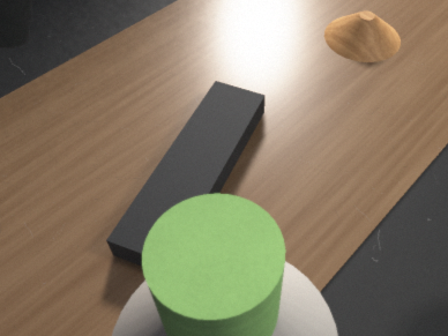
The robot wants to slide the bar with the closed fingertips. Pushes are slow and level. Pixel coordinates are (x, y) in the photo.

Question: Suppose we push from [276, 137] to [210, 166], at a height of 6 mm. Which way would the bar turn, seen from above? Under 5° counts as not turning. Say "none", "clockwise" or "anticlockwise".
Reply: anticlockwise
